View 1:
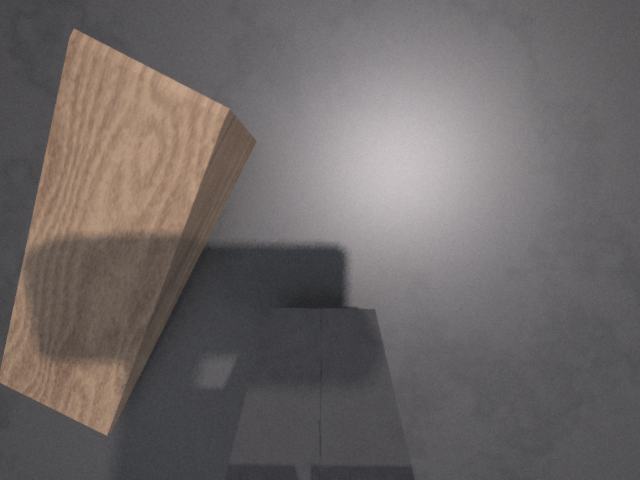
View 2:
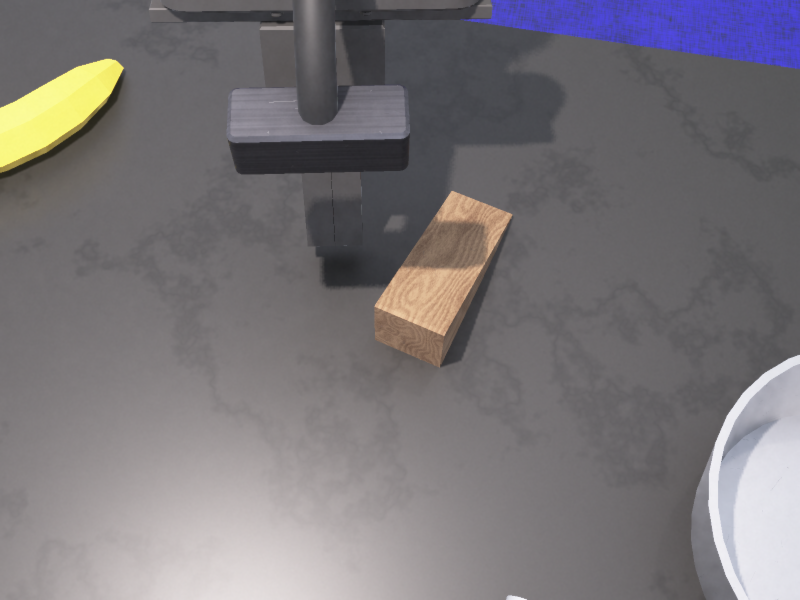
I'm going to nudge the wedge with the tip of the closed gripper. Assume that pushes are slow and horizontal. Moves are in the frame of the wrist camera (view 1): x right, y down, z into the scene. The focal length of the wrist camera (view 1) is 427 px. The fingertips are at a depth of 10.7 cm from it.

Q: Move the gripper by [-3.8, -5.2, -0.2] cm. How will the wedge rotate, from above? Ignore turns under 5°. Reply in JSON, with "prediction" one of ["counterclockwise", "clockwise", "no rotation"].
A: {"prediction": "counterclockwise"}

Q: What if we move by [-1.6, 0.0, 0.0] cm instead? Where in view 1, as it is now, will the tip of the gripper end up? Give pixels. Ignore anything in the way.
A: [256, 330]
